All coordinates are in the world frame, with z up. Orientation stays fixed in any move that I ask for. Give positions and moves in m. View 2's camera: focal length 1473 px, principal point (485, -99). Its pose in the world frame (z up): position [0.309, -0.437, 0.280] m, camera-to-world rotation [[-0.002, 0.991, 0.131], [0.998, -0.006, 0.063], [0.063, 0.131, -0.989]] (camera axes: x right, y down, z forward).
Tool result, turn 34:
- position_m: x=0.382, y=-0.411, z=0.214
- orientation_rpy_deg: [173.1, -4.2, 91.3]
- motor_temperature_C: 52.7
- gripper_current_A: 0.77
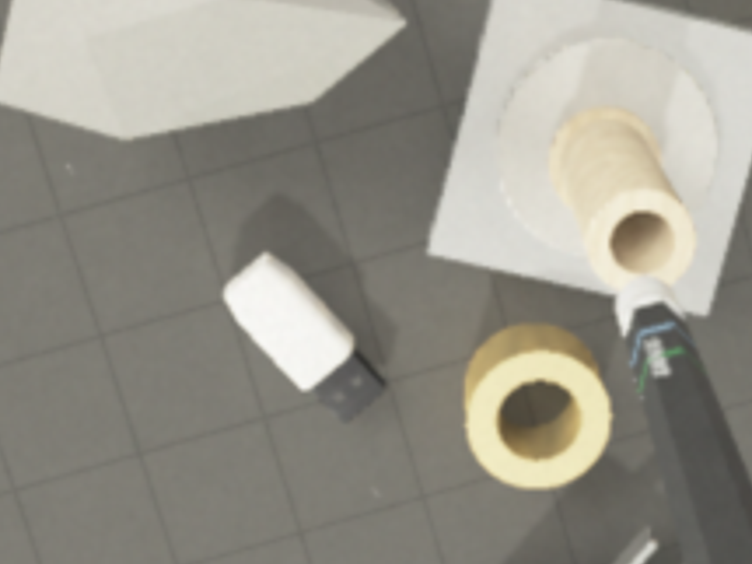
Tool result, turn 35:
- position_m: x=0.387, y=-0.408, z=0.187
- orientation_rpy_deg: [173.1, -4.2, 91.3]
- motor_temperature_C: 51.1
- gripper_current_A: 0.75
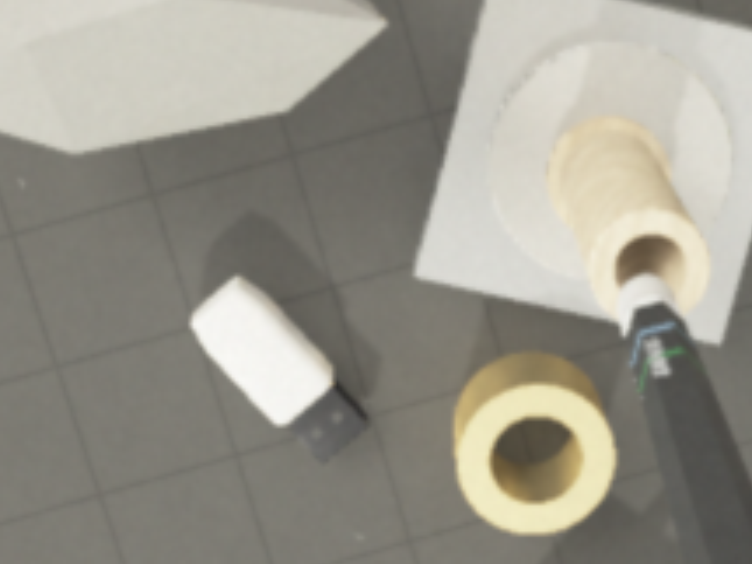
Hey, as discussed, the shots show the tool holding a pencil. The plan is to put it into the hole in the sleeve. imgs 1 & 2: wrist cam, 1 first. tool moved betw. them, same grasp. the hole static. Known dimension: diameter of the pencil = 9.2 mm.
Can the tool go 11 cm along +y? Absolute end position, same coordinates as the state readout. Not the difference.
x=0.387, y=-0.298, z=0.187

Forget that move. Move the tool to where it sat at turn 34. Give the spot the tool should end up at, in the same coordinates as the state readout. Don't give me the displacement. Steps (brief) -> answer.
Now at x=0.387, y=-0.408, z=0.187
Move by x=-0.005, y=-0.003, z=0.027
x: 0.387 - 0.005 = 0.382
y: -0.408 - 0.003 = -0.411
z: 0.187 + 0.027 = 0.214
Final answer: x=0.382, y=-0.411, z=0.214
